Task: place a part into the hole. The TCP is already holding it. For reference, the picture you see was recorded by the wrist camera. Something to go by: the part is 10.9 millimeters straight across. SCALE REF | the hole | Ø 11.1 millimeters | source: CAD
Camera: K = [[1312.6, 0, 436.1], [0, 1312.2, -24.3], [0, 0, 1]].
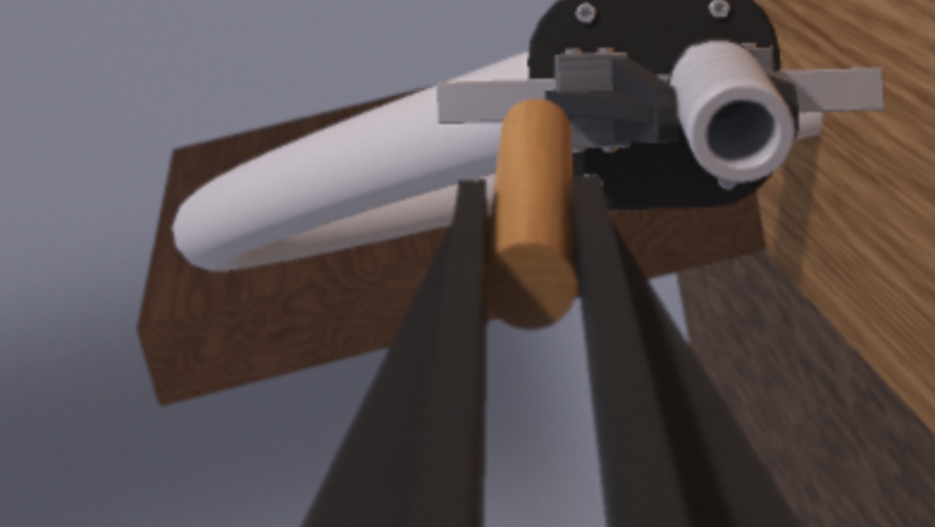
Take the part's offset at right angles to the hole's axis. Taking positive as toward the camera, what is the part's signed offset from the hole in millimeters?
+11.4 mm
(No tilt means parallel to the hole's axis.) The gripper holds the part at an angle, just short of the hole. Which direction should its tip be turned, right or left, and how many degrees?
Left, 2 degrees
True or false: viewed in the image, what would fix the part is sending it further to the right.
True
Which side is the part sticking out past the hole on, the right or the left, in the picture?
left
